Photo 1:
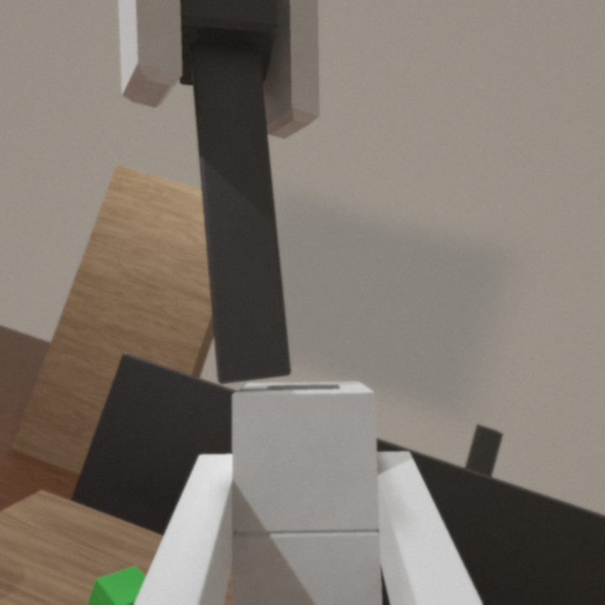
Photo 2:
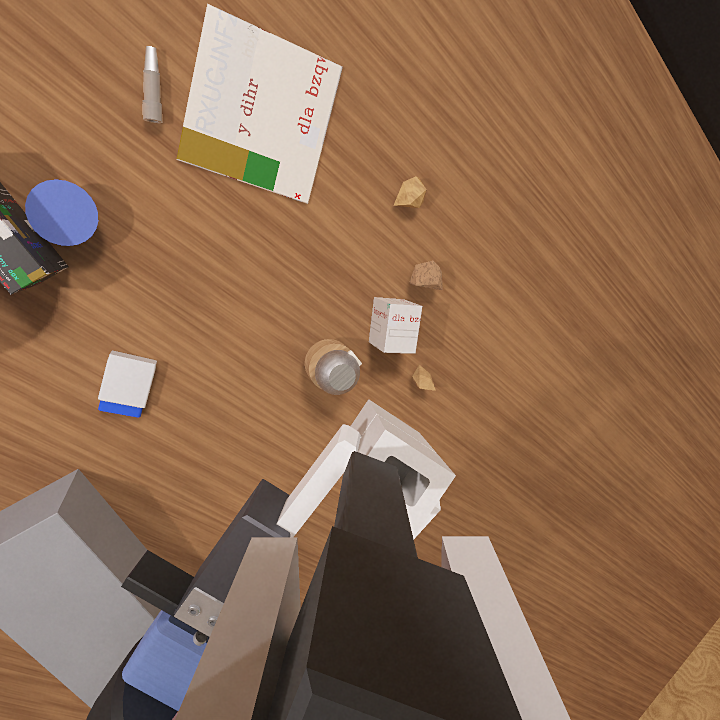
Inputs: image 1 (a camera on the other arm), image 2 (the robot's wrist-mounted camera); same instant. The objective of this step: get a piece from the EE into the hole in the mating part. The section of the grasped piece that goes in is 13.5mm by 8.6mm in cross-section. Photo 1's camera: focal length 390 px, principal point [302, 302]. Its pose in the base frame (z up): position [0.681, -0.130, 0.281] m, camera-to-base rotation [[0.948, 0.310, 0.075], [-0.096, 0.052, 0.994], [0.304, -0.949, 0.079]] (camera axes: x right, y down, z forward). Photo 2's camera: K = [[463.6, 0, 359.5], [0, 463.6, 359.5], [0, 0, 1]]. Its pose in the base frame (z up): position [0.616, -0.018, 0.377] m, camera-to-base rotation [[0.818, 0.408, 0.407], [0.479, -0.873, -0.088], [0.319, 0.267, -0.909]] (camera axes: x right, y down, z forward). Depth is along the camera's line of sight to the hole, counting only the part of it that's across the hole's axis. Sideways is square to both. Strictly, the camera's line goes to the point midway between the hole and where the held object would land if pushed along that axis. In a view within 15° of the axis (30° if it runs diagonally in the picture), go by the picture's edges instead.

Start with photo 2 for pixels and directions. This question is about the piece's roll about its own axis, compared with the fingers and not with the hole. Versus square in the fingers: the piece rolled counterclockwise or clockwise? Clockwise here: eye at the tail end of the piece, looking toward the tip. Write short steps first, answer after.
Across its tip, its midline runs from [348, 464] to [391, 480]
Square in the fingers, that would run from [347, 472] to [392, 472]
So it's rolled about 21° clockwise
=> Clockwise

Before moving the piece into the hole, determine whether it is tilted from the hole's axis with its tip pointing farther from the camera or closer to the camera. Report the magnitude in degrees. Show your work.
If it were straight, the piece would be seen about 19° from end-on
It's seen about 17° from end-on
Its tail end leans 19 - 17 = 2° closer to the camera, so its tip points farther from the camera
=> 2° farther

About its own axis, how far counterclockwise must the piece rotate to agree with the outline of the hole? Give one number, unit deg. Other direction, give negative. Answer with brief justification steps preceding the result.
Across its tip, its midline runs from [348, 464] to [391, 480]
Matched to the hole, that would run from [351, 460] to [388, 485]
So it's rolled about 13° counterclockwise
=> -13

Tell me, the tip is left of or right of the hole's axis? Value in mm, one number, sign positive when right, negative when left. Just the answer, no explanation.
-7.3

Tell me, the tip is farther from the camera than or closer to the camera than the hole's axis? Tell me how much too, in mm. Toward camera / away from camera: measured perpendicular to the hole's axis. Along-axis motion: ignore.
6.4 mm closer

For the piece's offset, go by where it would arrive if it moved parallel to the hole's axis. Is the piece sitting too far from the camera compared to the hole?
No

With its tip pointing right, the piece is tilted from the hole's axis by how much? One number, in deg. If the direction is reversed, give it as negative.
4
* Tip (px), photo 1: [253, 378]
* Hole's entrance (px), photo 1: [303, 387]
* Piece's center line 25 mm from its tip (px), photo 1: [242, 249]
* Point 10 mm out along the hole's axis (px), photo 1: [302, 336]
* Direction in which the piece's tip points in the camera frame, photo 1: [0.10, 0.99, -0.08]
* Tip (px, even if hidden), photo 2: [370, 472]
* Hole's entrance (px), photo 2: [401, 481]
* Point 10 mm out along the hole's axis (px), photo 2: [407, 494]
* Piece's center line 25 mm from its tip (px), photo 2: [370, 505]
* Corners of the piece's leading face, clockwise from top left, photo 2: [353, 451], [396, 467], [386, 493], [344, 477]
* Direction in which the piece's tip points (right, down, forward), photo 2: [0.02, -0.05, 1.00]
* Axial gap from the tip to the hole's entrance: 2.1 mm
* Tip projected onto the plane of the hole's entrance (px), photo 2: [369, 470]
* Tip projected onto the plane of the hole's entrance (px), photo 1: [253, 389]
